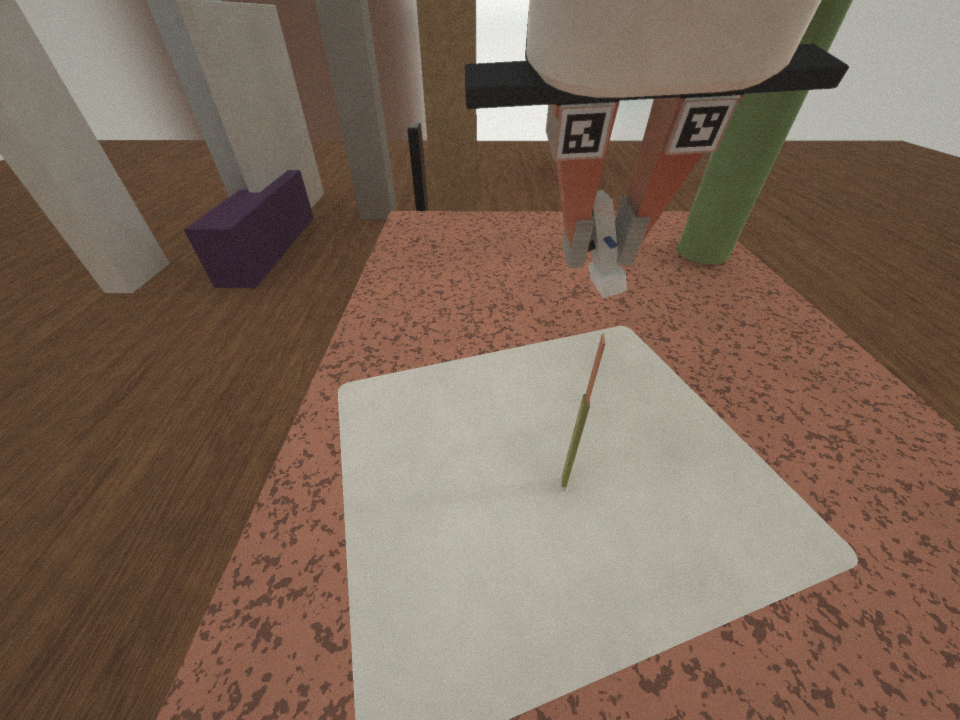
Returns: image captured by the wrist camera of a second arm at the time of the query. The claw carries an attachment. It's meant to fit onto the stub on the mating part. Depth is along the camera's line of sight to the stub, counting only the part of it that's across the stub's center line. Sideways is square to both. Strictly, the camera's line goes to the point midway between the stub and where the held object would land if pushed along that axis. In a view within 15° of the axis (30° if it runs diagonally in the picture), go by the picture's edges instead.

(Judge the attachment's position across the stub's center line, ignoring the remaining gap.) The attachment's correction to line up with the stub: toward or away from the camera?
Toward

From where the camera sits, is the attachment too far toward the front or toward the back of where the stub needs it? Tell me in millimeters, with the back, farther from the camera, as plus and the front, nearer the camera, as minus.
+9.4 mm

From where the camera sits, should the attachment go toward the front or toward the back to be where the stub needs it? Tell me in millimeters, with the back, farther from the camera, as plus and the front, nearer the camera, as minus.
-9.4 mm

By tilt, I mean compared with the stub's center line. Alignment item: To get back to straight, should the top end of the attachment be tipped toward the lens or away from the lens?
The top end should be tipped 8.5° away from the lens.

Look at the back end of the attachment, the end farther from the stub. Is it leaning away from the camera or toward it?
Toward it

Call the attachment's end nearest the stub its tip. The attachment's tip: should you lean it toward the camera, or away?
toward

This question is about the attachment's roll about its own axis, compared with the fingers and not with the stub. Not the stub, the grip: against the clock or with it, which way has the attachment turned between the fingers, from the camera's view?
against

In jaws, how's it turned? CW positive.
-5.7°

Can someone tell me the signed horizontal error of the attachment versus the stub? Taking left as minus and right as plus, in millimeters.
-4.6 mm

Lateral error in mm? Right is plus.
-4.6 mm

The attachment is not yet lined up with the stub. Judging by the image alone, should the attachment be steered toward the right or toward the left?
Toward the right

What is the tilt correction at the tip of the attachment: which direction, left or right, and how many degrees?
Left, 16.6°

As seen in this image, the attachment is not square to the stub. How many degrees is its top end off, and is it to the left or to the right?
16.6 degrees, to the left

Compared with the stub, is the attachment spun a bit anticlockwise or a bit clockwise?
anticlockwise

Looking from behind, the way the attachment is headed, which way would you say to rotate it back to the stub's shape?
Clockwise.
